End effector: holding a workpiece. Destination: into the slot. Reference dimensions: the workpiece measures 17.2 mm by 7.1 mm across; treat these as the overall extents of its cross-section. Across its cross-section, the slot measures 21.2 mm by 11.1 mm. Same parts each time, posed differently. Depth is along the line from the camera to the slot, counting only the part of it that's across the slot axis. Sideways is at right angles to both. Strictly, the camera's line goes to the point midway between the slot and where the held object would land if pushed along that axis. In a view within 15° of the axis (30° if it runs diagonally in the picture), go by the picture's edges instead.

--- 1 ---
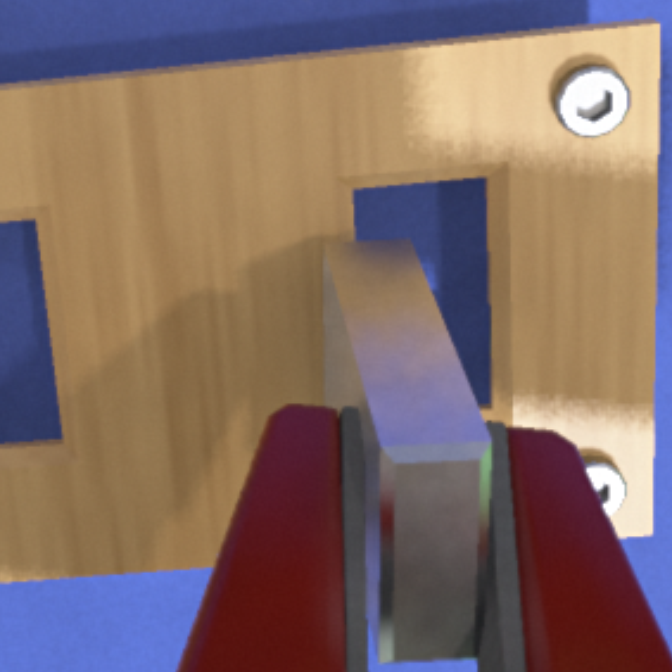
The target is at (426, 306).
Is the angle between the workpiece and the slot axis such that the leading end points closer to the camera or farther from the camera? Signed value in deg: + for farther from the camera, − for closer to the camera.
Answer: -4
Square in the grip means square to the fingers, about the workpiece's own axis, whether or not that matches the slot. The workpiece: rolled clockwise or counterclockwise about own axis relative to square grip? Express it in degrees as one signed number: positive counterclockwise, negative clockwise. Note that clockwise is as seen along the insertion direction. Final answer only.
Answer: 9
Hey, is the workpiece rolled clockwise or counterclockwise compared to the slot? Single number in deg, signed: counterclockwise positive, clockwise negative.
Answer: -2
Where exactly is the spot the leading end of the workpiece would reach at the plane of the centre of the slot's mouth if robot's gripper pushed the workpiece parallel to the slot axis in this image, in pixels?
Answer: (363, 327)
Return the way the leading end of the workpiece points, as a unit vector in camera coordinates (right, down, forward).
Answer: [0.04, -0.43, 0.90]

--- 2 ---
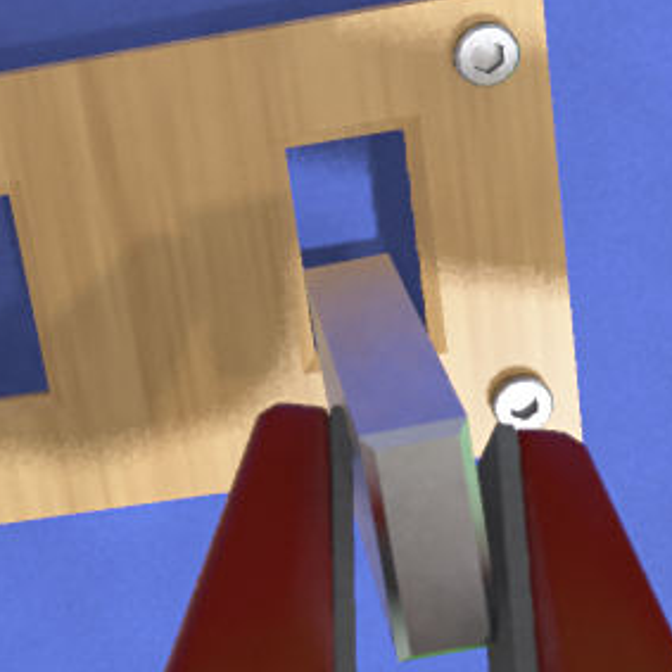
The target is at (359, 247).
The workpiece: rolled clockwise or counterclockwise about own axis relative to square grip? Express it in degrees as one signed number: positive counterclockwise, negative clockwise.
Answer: 18
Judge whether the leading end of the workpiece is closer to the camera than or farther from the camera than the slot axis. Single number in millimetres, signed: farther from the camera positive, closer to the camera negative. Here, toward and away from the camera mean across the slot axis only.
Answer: 2.1
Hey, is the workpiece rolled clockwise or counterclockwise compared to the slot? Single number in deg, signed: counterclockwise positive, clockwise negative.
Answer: 2
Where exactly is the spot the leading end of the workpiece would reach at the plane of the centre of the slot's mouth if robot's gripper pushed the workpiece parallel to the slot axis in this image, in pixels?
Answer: (338, 275)
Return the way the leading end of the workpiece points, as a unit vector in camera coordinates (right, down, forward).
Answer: [0.04, -0.35, 0.94]

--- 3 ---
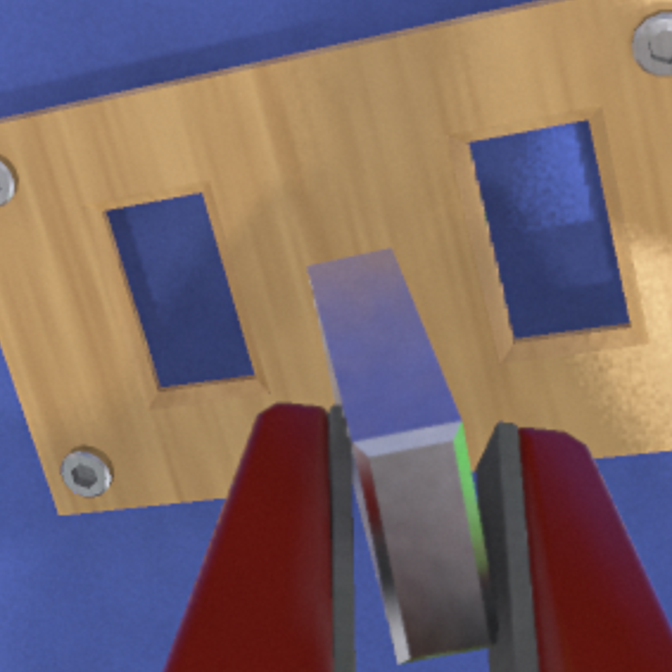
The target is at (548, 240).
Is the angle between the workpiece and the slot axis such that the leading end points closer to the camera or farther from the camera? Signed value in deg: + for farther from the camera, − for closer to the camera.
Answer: 7
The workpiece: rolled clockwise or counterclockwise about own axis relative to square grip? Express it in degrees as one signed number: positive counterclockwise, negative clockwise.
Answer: 19
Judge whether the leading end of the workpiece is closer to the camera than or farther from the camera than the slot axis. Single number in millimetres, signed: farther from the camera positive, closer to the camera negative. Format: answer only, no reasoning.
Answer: 3.8
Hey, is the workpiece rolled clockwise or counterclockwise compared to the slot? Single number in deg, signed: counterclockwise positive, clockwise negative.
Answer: -3
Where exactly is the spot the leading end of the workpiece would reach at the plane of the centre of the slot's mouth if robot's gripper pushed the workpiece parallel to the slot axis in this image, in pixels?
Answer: (407, 240)
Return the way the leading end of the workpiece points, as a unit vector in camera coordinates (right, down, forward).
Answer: [0.06, -0.37, 0.93]

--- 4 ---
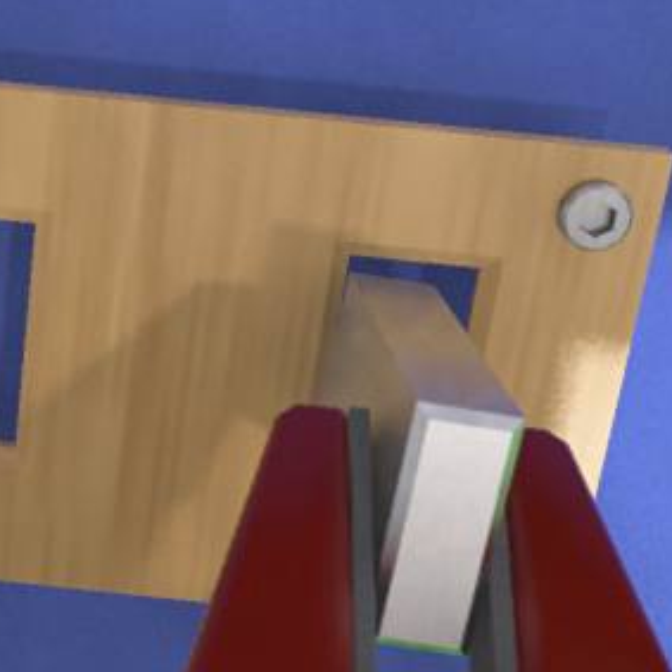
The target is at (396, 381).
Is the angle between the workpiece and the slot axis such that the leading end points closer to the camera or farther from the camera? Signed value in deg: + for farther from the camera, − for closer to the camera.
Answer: 5
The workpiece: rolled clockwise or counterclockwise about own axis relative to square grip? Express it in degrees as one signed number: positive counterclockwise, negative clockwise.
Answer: -3
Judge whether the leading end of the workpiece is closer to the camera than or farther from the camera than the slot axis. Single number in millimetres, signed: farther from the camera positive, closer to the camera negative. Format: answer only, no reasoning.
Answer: -2.0
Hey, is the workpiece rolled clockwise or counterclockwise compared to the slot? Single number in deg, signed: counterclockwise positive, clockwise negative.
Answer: -3
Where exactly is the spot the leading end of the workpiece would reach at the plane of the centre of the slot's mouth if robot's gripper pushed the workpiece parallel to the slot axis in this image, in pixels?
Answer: (367, 368)
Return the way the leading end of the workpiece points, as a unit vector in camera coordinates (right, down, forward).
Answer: [0.05, -0.28, 0.96]

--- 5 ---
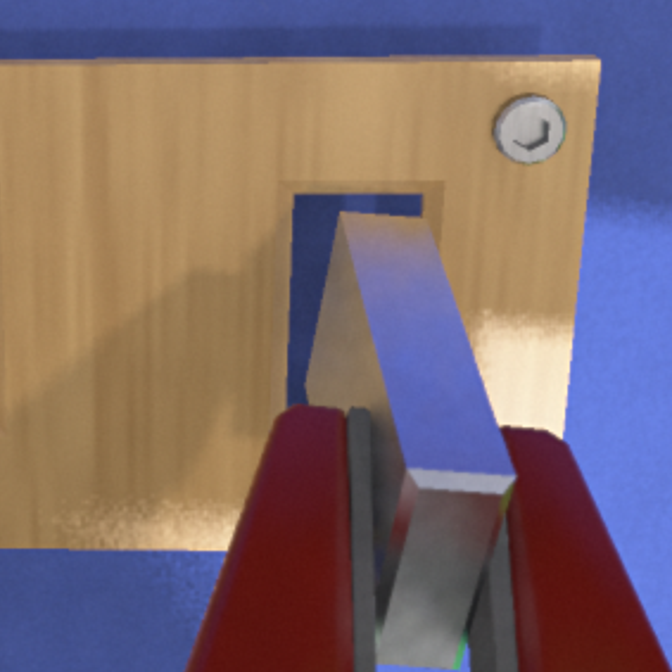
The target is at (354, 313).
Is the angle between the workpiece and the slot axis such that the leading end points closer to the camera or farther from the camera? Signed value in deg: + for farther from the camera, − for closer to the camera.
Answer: -11
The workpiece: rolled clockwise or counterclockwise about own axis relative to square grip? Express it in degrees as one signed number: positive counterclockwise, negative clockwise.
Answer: 0
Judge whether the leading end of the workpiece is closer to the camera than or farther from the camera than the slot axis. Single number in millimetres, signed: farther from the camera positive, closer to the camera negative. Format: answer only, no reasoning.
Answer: -2.8
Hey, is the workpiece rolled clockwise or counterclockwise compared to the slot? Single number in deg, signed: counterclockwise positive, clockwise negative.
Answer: -6
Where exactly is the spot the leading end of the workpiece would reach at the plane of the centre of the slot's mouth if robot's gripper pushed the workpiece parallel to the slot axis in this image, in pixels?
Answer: (356, 281)
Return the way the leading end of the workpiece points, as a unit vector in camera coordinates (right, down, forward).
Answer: [0.02, -0.54, 0.84]

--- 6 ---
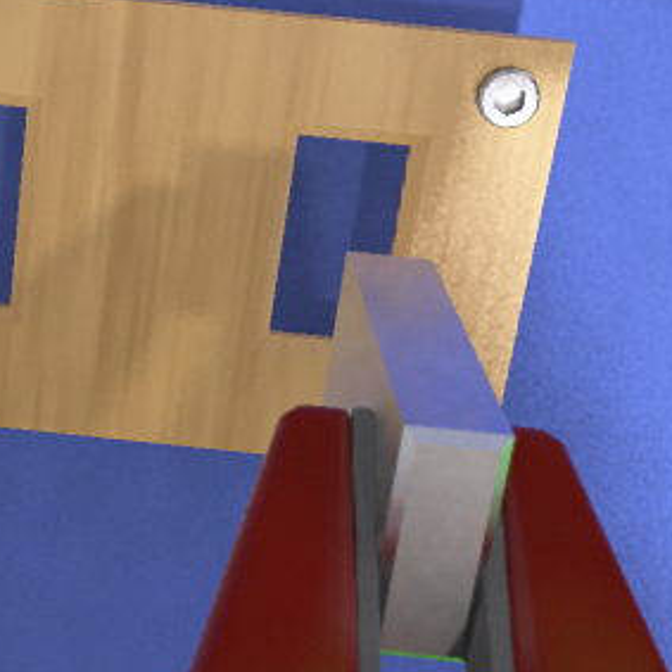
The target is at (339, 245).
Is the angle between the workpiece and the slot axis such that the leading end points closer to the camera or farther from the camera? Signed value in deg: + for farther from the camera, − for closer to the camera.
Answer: 0
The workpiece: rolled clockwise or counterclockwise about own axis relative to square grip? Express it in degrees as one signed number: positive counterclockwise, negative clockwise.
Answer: 0
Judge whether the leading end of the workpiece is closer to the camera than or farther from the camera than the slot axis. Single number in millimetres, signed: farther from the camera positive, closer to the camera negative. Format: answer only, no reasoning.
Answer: 0.0
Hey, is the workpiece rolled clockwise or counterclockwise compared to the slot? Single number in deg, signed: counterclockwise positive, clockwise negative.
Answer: 0
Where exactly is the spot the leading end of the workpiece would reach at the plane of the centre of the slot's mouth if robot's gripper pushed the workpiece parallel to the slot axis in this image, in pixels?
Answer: (339, 245)
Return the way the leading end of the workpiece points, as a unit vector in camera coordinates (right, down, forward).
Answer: [0.06, -0.37, 0.93]

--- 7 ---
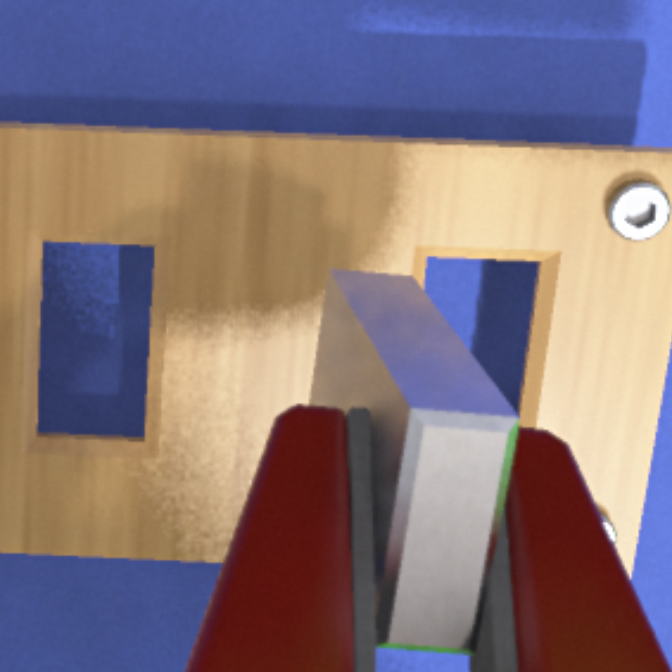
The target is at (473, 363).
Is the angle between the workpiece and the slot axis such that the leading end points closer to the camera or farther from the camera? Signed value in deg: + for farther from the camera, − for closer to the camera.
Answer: 2
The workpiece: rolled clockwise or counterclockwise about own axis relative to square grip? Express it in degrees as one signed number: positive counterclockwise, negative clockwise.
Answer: 0
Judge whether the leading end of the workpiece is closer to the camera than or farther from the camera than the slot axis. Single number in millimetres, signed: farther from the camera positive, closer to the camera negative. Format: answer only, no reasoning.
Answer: -14.5
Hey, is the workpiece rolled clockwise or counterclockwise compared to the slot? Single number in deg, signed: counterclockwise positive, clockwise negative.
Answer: -3
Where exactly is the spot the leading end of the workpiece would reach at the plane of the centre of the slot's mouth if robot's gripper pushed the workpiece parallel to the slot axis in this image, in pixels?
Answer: (324, 277)
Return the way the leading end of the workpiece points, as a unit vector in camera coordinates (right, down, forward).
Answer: [0.01, -0.30, 0.95]

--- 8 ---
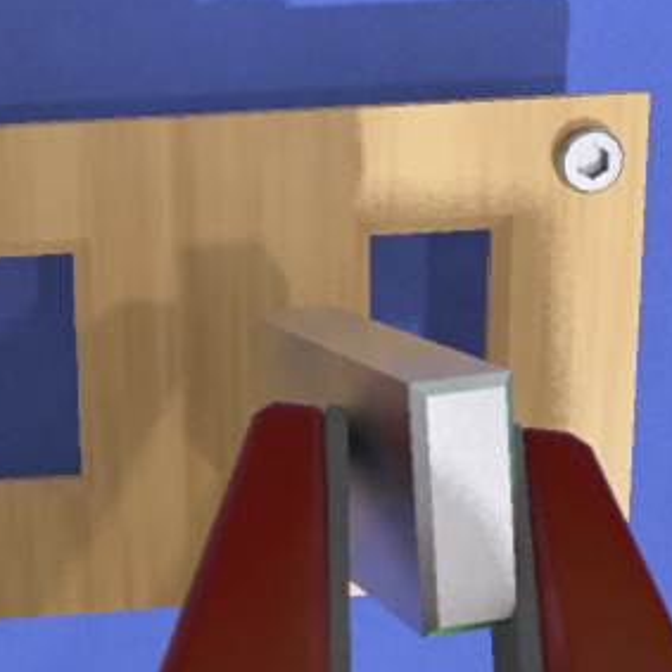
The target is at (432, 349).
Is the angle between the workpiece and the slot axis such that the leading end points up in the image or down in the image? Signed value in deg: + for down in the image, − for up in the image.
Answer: 7
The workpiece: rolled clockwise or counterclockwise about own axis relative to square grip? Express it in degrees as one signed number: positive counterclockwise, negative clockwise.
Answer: 11
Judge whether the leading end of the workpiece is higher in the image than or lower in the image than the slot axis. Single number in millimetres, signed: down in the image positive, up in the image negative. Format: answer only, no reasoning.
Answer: 2.3
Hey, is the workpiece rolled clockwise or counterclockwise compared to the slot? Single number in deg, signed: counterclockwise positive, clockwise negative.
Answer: 2
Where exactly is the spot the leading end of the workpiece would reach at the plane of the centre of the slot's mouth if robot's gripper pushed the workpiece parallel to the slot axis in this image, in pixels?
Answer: (271, 377)
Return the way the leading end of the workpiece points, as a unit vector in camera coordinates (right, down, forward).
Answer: [-0.19, -0.14, 0.97]
